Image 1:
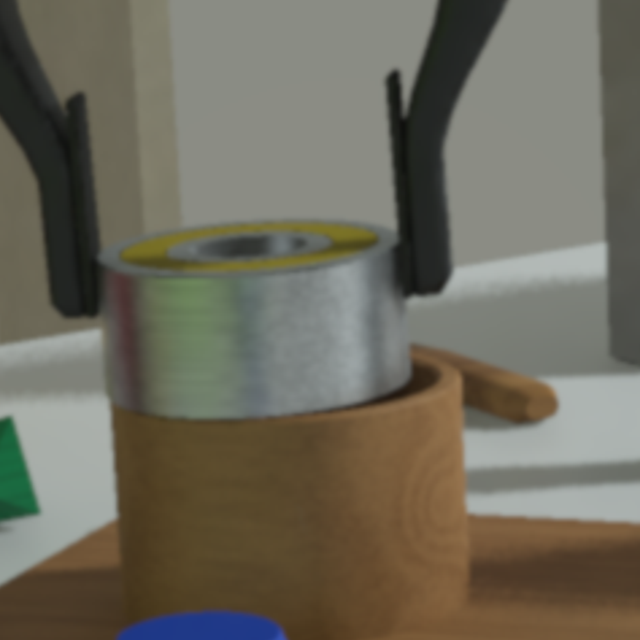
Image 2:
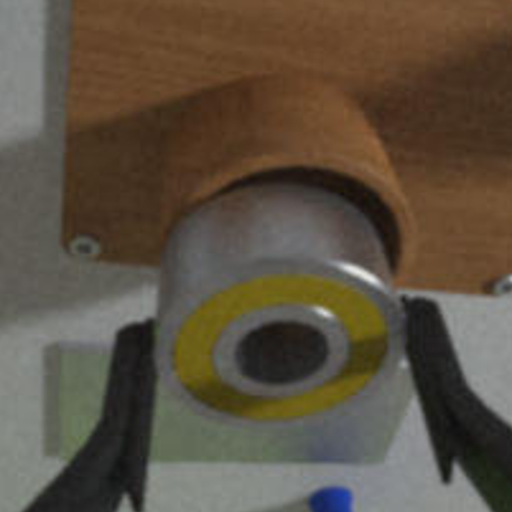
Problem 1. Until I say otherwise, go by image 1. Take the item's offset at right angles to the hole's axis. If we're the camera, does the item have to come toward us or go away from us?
away from us

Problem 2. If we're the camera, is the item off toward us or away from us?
toward us

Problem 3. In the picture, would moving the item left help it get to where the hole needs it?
No
